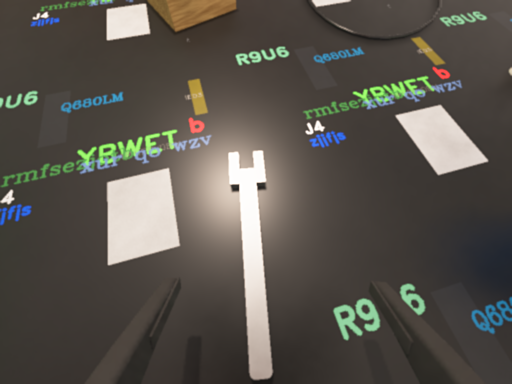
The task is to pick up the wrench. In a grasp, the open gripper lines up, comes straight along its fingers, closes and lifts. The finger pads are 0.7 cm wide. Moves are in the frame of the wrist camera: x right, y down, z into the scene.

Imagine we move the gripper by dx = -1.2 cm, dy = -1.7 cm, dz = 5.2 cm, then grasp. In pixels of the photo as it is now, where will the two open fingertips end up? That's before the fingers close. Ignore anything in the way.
(187, 232) and (319, 235)

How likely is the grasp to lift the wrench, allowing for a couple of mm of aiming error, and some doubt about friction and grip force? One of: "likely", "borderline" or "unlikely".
borderline
